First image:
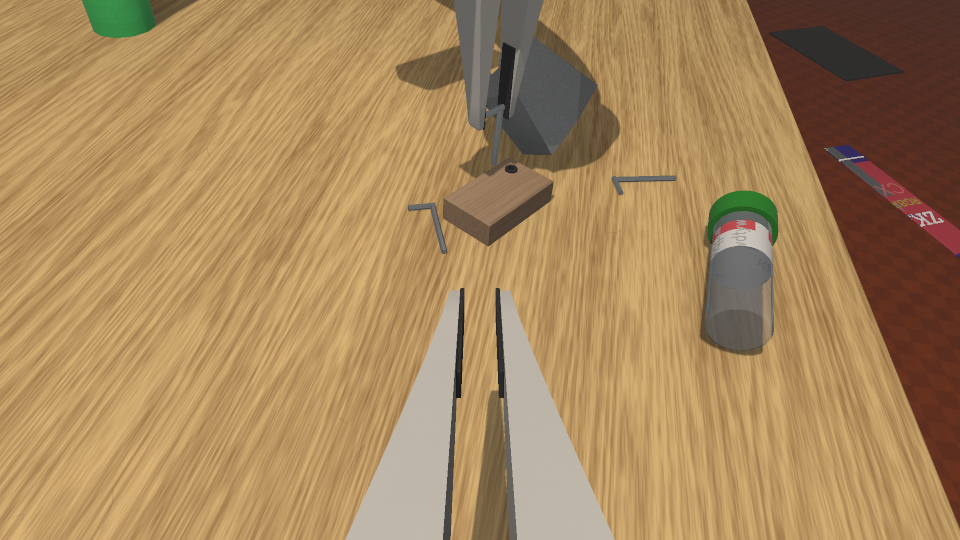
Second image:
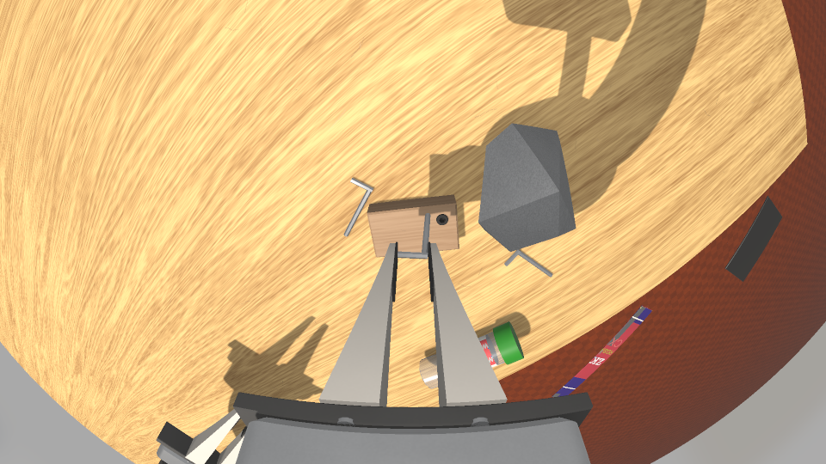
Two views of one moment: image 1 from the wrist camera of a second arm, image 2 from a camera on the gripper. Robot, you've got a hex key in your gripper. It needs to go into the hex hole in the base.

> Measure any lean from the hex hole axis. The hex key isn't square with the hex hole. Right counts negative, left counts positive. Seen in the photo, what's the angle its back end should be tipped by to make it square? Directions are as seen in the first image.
1.8°
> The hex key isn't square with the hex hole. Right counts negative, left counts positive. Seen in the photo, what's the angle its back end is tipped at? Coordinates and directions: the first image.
-1.8°
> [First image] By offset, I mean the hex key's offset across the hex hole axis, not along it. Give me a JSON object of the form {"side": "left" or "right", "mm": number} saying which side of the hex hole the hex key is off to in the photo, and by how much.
{"side": "left", "mm": 9.9}
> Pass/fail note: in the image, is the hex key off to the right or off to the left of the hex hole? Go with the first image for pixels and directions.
Off to the left
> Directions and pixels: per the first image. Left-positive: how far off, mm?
9.9 mm
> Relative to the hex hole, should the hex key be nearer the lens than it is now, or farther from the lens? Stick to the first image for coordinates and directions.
Farther
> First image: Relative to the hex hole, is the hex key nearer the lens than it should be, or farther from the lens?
Nearer
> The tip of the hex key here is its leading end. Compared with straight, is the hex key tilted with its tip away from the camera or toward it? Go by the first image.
It's tilted with its tip away from the camera.
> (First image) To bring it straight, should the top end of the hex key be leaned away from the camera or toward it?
Lean it 7.9 degrees away from the camera.
